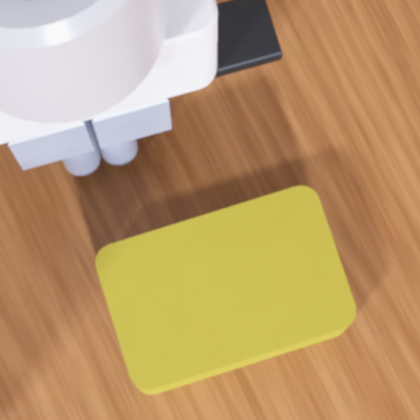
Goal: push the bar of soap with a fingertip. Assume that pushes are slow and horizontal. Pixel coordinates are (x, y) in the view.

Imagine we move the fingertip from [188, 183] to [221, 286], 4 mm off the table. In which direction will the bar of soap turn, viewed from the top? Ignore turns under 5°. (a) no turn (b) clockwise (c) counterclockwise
a
